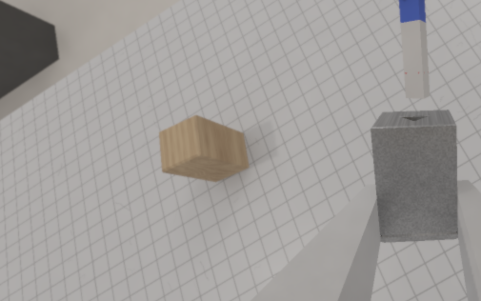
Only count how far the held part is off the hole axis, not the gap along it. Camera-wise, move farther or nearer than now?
Nearer
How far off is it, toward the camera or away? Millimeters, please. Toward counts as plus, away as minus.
-4.7 mm
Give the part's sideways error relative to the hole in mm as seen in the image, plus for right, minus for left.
+1.9 mm
